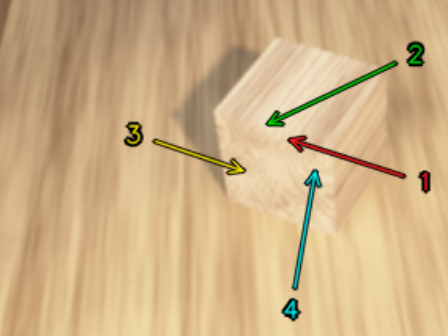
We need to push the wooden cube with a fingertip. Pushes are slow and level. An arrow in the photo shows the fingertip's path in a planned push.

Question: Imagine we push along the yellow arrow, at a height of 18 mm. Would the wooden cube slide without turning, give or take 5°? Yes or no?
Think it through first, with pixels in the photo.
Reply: The push goes from (154, 141) to (242, 170).
In the photo, it goes mostly right.
The center of mass is at (306, 135). Projected to the push's height, it's at (307, 148).
The push's line passes below the center of mass.
Pushing right, below the center of mass, turns it counterclockwise.
Answer: No
